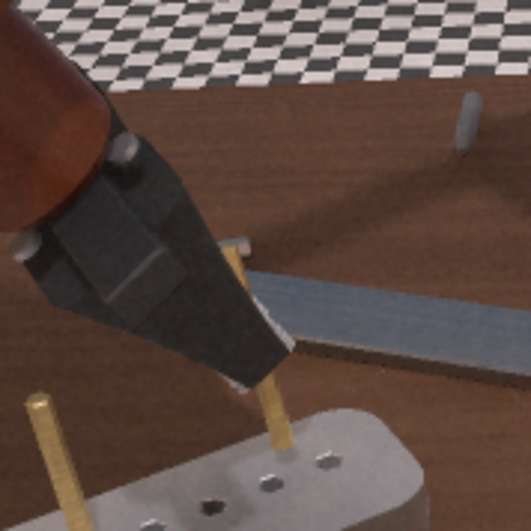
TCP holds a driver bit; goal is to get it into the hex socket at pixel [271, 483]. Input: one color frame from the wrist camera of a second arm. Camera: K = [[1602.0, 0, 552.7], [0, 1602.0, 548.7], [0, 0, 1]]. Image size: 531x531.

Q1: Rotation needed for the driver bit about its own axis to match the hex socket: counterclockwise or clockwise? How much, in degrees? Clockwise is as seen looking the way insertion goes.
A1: Can't tell exactly from this view: probably between 16 degrees clockwise and 35 degrees counterclockwise. A closer look or another angle would help.

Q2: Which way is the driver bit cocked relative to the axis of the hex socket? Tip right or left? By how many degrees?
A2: right, 4 degrees

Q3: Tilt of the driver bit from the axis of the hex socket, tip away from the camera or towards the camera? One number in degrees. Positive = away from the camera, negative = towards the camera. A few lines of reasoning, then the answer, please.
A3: If it were straight, the driver bit would be seen about 54° from end-on
It's seen about 70° from end-on
Its top leans 70 - 54 = 16° away from the camera, so its tip points towards the camera
Final answer: -16

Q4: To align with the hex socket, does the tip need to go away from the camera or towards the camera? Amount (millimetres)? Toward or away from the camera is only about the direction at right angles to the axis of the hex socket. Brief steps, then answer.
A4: Tip at (284, 446), hex socket at (271, 483)
Gap along the axis ≈ 4.1 mm
Pushed straight in, it lands at (289, 465)
Its miss has a component of 13.7 px away from the camera
Scale that way ≈ 3.49 px/mm
Offset = 13.7 / 3.49 = 3.9 mm
Final answer: towards, 3.9 mm
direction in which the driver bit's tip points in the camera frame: [0.19, 0.88, 0.44]
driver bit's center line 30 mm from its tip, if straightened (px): (252, 295)
